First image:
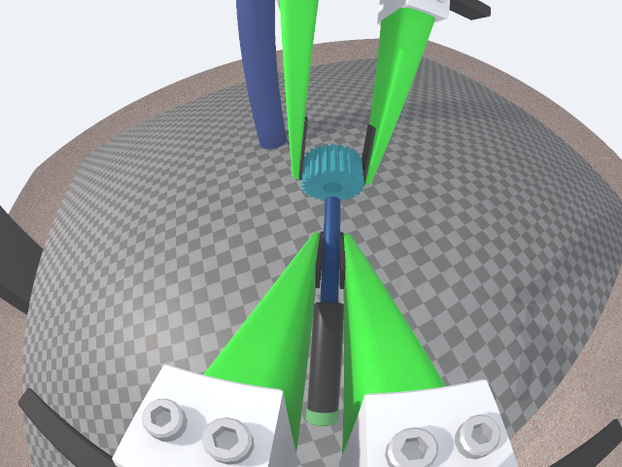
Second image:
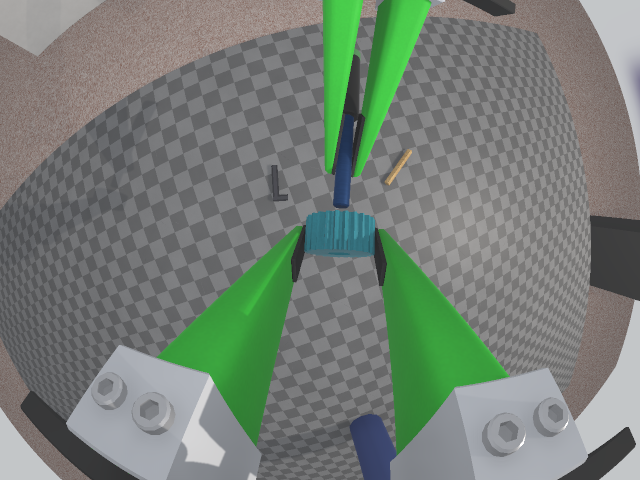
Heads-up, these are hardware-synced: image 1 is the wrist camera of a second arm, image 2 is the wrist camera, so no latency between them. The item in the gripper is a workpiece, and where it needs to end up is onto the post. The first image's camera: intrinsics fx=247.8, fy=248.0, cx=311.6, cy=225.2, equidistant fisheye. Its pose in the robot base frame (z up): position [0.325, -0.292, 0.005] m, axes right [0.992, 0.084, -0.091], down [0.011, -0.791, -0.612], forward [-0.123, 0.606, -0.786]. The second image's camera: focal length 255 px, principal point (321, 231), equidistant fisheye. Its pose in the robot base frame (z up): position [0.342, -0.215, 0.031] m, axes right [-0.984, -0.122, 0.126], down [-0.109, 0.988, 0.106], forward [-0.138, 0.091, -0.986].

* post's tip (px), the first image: (332, 199)
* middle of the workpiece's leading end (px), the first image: (332, 187)
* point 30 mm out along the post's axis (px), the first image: (333, 148)
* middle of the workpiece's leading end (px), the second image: (340, 219)
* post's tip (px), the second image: (340, 206)
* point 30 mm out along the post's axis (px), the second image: (334, 279)
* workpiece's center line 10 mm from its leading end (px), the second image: (339, 243)
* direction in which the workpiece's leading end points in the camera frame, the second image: [0.05, -0.98, 0.20]
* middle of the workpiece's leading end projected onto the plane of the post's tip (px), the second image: (341, 206)
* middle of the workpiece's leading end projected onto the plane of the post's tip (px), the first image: (332, 198)
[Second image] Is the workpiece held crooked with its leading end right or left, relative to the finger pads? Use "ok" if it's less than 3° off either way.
ok
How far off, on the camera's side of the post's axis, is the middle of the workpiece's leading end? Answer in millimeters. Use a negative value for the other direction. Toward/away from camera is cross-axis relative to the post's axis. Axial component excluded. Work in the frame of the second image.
+0.8
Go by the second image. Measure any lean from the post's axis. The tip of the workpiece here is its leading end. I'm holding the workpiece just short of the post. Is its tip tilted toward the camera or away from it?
Away from the camera.
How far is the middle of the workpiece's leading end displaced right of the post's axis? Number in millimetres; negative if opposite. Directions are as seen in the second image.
+0.3
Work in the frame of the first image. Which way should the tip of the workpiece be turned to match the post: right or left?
Left
